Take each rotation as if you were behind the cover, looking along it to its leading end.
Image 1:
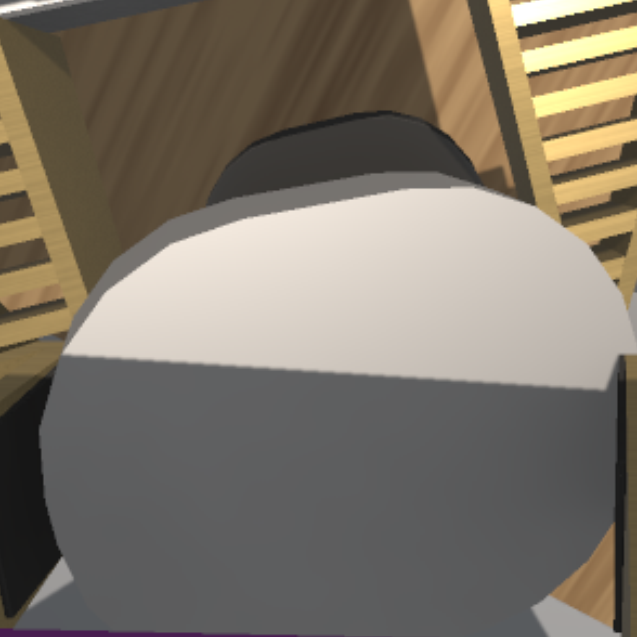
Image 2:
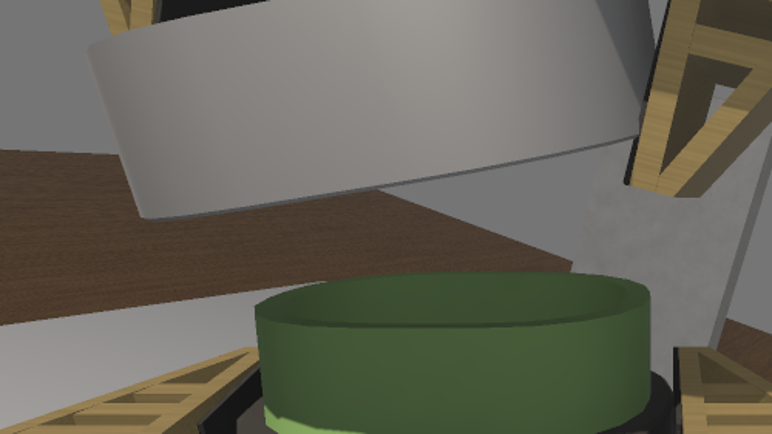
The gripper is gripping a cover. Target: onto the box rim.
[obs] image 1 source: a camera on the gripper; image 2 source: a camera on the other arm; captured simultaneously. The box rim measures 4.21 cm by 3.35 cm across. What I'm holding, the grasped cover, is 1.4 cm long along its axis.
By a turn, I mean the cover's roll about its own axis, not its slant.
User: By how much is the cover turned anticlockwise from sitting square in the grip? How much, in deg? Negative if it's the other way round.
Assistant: 9
